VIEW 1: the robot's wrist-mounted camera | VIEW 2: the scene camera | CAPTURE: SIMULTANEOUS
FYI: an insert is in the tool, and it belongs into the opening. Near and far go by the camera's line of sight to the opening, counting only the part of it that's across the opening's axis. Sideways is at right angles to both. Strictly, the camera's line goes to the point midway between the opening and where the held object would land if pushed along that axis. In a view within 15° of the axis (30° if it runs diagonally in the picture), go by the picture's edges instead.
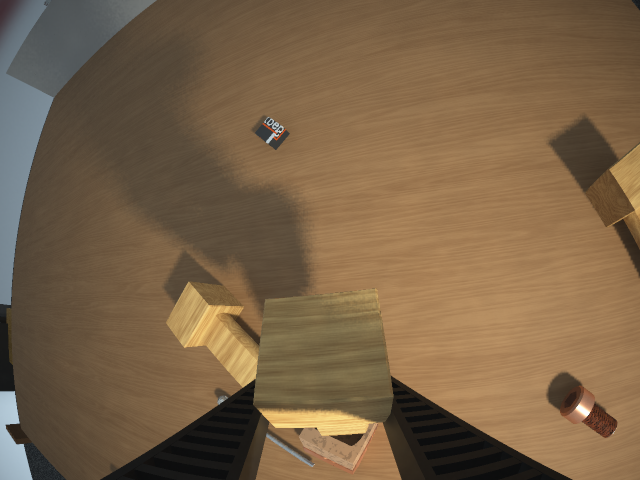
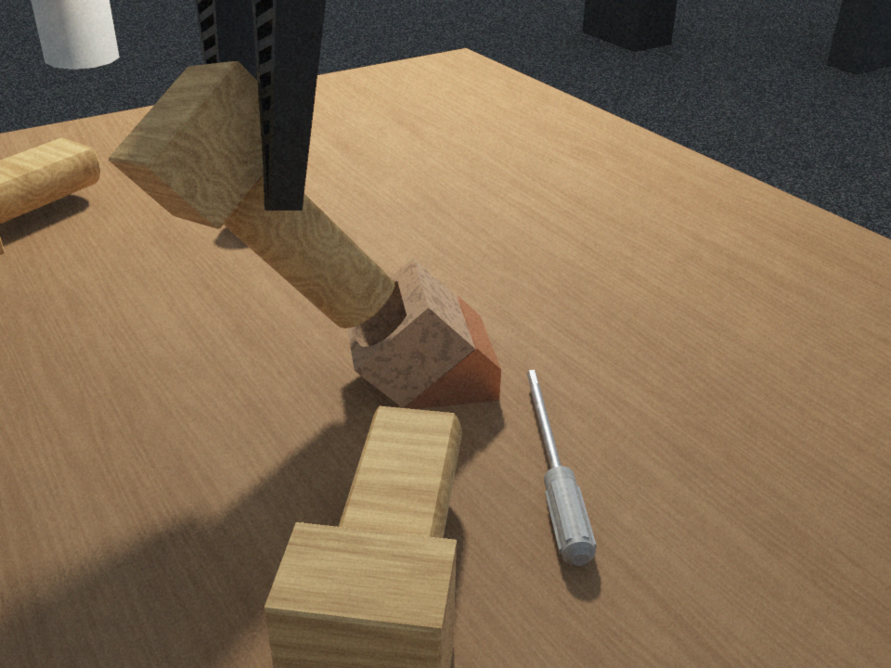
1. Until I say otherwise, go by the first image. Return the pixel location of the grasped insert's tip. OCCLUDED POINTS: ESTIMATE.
(343, 421)

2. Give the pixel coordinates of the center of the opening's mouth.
(339, 425)

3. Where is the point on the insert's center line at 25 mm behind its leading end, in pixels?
(339, 410)

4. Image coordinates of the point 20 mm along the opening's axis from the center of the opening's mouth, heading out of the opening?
(339, 416)

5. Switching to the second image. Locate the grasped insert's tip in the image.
(366, 297)

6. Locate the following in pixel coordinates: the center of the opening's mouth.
(384, 312)

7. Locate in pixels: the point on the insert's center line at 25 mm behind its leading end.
(326, 259)

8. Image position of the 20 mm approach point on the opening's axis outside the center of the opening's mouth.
(351, 284)

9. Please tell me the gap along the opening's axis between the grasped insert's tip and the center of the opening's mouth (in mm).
10.0

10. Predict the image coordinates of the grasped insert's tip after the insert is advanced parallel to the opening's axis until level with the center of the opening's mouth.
(382, 310)

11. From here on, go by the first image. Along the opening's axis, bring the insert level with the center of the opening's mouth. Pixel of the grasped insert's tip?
(343, 425)

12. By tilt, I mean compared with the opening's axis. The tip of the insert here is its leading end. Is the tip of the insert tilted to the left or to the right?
The tip is tilted to the right.

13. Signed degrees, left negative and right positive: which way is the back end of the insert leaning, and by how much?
-3°

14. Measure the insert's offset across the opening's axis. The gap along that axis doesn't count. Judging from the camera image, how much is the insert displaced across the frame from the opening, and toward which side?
2.3 mm toward the right

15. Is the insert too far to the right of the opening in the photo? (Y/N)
Y

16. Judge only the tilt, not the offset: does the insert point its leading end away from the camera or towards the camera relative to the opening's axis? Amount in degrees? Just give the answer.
2° away

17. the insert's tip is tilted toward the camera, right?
no

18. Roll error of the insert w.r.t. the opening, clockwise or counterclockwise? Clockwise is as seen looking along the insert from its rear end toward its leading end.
counterclockwise

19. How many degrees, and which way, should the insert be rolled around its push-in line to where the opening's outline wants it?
30° clockwise.
